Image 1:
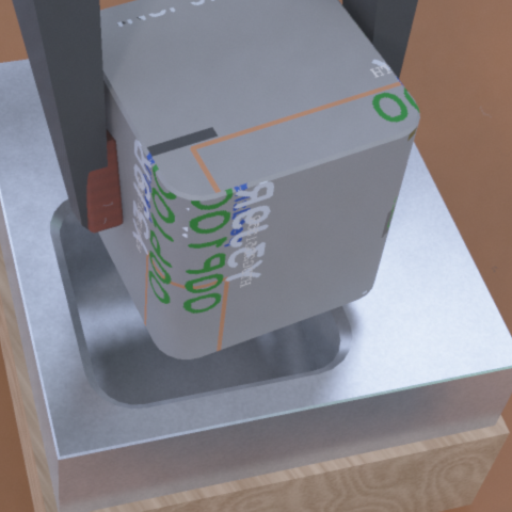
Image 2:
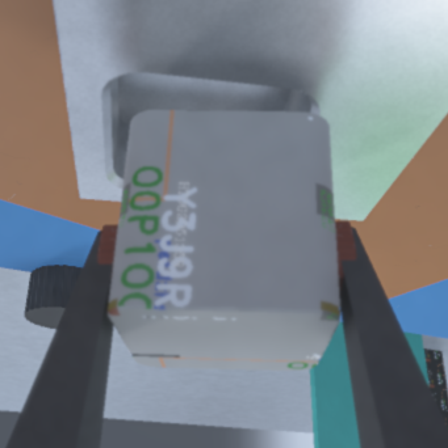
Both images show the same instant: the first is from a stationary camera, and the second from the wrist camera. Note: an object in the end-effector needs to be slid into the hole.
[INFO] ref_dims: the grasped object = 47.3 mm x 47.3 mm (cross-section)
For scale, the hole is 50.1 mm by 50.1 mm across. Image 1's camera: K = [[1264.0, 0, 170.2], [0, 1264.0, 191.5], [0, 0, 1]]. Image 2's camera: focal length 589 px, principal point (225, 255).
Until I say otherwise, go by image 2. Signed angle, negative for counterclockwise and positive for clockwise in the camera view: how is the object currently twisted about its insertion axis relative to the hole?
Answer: -9°

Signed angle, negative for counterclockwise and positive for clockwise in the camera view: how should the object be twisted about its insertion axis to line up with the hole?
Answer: 9°

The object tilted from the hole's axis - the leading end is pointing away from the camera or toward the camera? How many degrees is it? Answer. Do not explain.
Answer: 0 deg

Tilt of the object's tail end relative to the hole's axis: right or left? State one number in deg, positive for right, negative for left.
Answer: -1

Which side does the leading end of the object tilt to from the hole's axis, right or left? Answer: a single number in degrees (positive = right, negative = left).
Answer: +1

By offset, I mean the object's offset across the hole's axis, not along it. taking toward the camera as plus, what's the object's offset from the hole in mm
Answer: +2.2 mm

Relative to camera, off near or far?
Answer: Near

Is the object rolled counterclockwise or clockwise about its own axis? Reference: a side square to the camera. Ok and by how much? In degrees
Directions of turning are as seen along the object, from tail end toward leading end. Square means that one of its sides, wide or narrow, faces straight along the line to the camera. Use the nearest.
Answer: Counterclockwise, 1 deg
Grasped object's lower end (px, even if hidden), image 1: (227, 238)
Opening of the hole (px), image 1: (197, 278)
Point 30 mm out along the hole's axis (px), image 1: (209, 183)
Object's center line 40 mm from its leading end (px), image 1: (242, 102)
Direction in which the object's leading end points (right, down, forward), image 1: [-0.03, 0.63, 0.77]
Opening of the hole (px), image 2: (204, 147)
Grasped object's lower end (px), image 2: (230, 166)
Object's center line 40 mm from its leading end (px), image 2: (225, 309)
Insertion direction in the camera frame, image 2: [0.00, -0.91, 0.42]
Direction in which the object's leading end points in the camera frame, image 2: [0.03, -0.91, 0.42]
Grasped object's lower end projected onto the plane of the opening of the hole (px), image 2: (230, 143)
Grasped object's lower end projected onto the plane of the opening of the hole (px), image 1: (223, 260)
